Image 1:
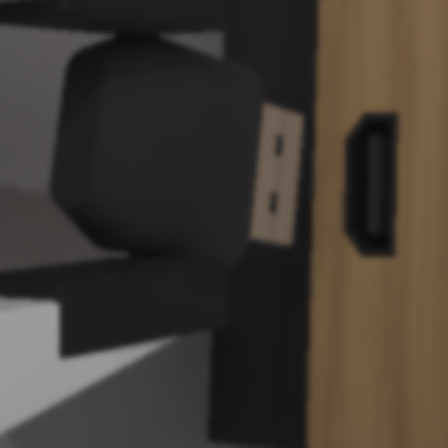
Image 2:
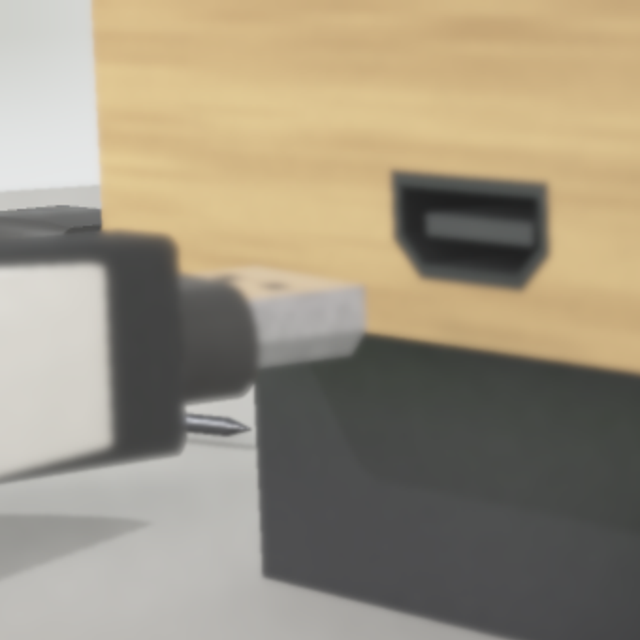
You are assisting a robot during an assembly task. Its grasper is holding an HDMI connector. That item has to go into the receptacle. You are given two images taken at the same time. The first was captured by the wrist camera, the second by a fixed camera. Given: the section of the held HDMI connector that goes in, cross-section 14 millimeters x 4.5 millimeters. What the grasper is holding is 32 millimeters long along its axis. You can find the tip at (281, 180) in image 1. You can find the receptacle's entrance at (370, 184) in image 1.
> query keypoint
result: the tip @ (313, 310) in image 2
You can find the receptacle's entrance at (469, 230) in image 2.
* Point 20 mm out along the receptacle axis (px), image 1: (272, 177)
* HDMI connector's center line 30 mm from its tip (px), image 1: (95, 130)
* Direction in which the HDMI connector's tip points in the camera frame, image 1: [0.50, 0.25, 0.83]
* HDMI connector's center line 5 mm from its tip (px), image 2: (243, 319)
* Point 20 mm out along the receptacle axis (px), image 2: (211, 259)
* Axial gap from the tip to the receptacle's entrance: 12.5 mm
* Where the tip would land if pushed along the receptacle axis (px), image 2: (471, 290)
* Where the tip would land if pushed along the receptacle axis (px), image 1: (341, 184)

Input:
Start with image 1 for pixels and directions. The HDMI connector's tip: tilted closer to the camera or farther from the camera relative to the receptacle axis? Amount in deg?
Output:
Closer, 1°

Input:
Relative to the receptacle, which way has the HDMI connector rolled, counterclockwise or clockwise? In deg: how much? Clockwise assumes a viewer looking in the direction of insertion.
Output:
0°

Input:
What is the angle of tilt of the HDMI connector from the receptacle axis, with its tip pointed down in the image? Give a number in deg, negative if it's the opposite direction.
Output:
6

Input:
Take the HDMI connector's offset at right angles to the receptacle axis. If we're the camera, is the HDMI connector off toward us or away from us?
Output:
away from us

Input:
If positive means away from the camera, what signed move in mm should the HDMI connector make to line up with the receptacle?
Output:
-3.9 mm

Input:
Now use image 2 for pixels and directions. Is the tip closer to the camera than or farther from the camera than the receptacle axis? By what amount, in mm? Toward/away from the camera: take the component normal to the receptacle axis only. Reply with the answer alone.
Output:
Farther, 0.5 mm
